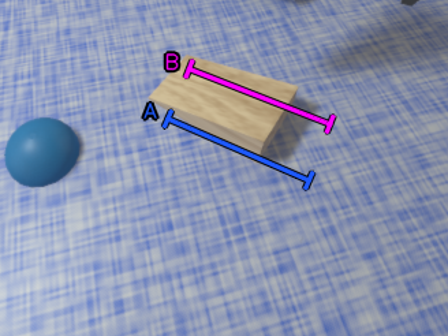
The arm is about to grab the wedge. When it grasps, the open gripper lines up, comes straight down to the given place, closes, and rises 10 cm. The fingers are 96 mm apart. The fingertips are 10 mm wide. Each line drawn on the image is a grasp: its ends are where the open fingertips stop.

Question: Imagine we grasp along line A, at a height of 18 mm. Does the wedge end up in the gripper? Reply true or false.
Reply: false
